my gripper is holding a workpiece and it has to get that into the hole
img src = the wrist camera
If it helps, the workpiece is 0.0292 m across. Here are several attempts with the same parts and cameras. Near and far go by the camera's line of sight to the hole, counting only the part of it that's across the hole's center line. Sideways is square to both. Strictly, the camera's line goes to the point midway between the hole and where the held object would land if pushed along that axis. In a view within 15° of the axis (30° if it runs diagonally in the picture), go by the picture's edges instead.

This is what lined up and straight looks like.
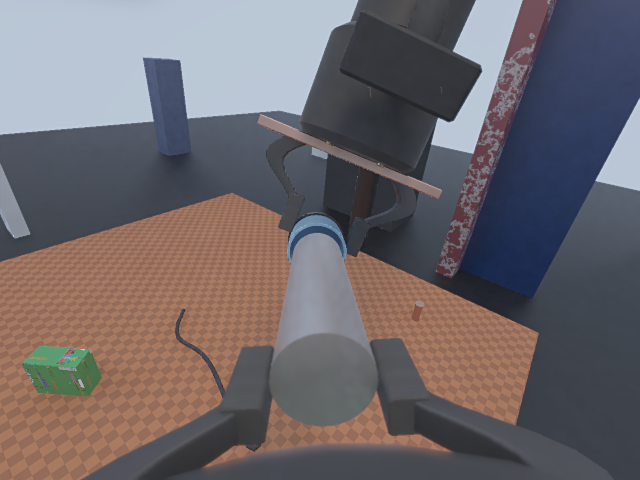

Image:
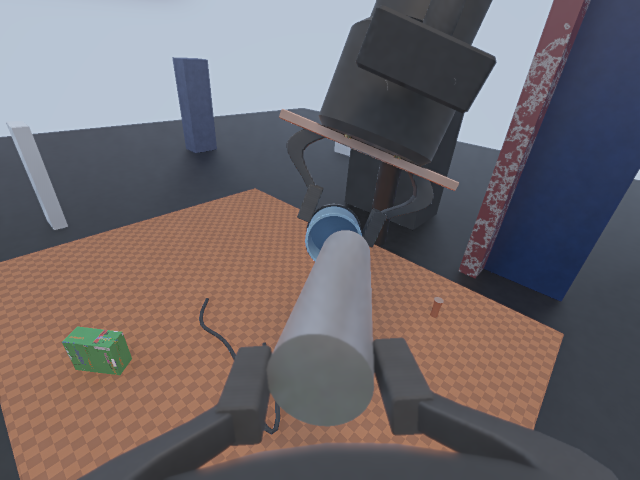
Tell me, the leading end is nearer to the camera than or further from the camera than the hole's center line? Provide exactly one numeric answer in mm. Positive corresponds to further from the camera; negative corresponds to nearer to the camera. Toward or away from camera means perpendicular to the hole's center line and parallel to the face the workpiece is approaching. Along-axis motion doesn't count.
3.0
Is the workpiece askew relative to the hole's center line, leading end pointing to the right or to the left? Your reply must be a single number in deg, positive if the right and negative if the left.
6
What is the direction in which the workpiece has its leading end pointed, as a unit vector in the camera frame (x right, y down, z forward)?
[0.14, -0.27, 0.95]

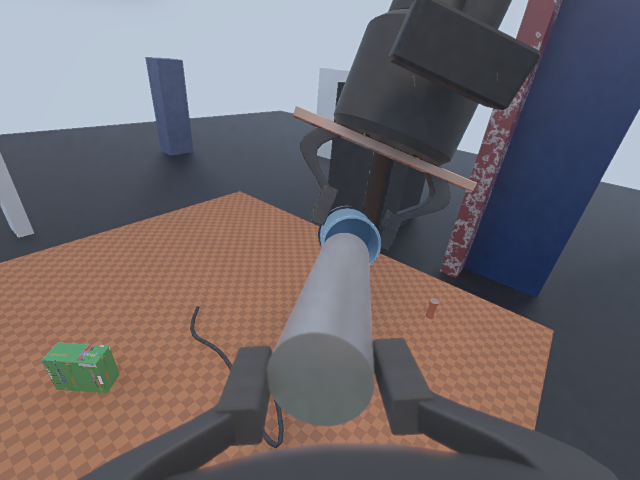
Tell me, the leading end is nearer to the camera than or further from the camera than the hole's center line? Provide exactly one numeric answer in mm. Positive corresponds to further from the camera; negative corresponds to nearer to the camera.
2.3
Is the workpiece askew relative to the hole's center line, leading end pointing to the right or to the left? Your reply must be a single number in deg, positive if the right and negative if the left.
9
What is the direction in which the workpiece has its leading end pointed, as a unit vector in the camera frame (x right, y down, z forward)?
[0.13, -0.25, 0.96]

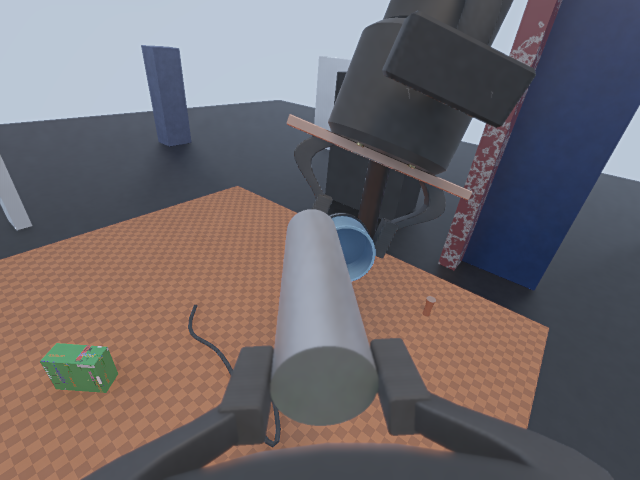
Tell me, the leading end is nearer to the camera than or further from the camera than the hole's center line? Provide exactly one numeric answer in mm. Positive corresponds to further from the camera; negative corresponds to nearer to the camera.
-19.8
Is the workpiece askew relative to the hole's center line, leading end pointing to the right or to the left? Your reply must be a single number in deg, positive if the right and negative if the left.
0
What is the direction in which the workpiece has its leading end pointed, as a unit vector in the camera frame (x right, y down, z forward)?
[-0.06, -0.40, 0.92]

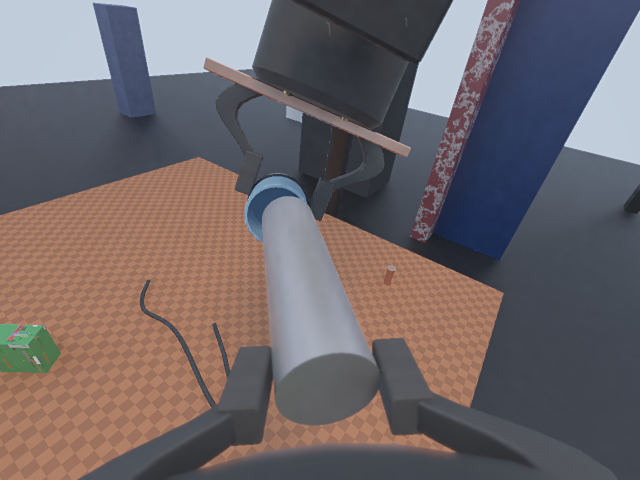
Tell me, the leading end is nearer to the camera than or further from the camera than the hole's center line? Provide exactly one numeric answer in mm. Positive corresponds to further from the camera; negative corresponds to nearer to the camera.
0.5
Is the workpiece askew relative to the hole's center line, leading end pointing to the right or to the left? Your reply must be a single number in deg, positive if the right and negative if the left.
-6
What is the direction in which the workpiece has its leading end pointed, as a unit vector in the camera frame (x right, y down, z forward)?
[-0.19, -0.47, 0.86]

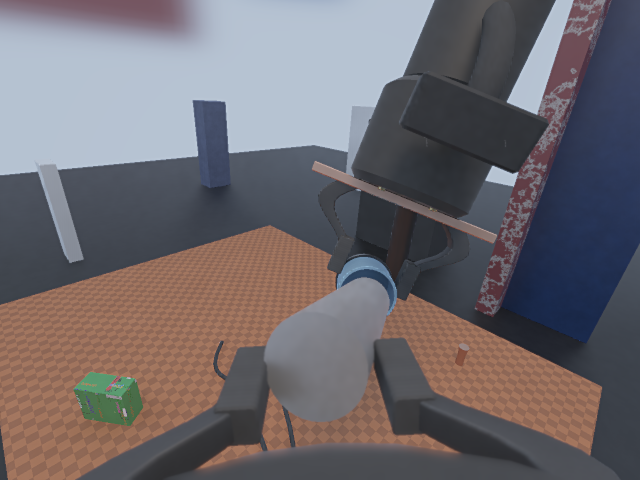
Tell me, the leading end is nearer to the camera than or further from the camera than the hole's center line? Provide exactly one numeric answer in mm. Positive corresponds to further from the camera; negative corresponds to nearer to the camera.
1.2
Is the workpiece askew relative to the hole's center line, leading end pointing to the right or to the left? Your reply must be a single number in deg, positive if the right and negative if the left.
8
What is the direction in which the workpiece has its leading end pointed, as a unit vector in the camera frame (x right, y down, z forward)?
[0.26, 0.03, 0.97]

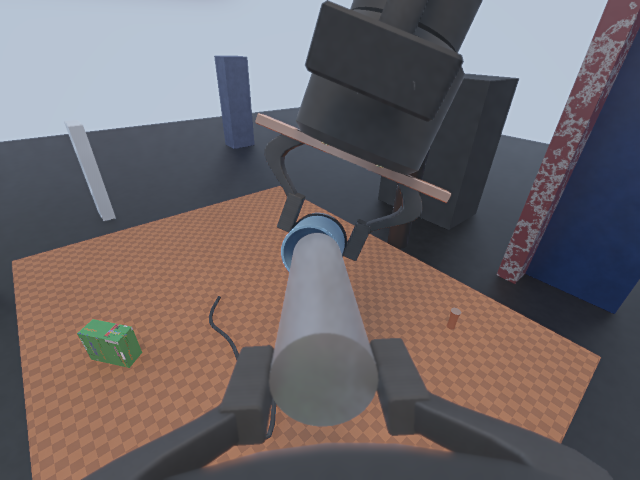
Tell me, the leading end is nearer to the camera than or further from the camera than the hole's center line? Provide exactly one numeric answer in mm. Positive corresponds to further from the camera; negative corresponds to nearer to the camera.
-2.3
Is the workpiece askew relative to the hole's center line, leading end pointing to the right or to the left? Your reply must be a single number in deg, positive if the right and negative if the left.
-9
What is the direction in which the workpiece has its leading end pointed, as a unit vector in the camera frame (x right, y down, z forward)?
[-0.03, -0.25, 0.97]
